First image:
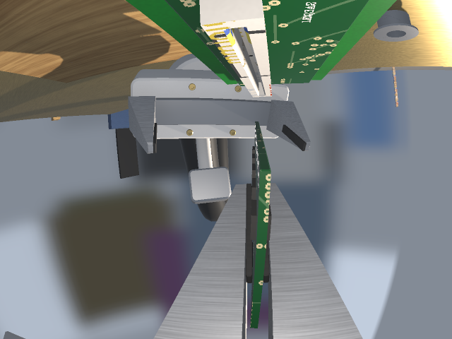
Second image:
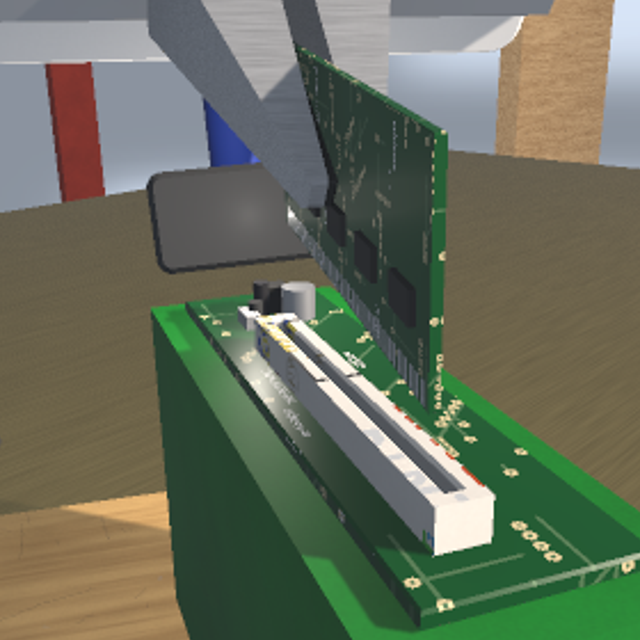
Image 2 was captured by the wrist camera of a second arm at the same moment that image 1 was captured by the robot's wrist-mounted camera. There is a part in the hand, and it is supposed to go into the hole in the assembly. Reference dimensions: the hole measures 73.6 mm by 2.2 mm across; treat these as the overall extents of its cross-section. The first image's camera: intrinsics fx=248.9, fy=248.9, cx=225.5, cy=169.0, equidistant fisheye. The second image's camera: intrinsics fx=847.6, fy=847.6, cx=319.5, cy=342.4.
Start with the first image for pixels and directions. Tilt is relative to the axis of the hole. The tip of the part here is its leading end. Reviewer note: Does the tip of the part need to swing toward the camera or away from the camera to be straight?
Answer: The tip needs to swing 7° away from the camera.
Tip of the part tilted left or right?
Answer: Right
